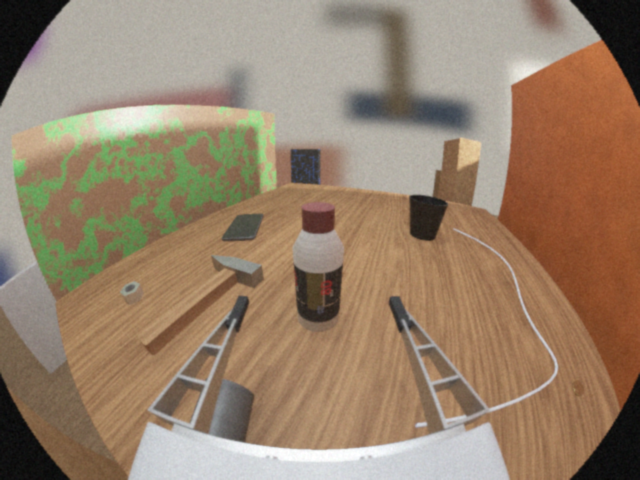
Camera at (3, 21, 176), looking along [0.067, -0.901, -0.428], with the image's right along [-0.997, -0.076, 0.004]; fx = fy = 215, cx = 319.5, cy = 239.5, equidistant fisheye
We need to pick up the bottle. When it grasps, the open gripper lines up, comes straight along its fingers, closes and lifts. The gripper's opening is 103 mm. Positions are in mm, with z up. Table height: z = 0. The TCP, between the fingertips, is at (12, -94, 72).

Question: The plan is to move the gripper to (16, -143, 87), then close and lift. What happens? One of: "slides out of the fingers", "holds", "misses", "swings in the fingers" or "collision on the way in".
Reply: holds

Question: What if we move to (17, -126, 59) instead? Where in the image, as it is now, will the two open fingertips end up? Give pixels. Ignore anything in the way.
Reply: (258, 287) and (374, 288)

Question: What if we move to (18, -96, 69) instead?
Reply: (242, 299) and (379, 301)

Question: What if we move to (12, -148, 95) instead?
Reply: (265, 241) and (381, 241)

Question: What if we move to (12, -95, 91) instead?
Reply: (244, 279) and (393, 279)

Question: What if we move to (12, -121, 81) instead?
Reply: (258, 270) and (384, 270)

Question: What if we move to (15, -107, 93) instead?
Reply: (245, 267) and (385, 267)

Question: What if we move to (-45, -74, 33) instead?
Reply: (323, 360) and (445, 347)
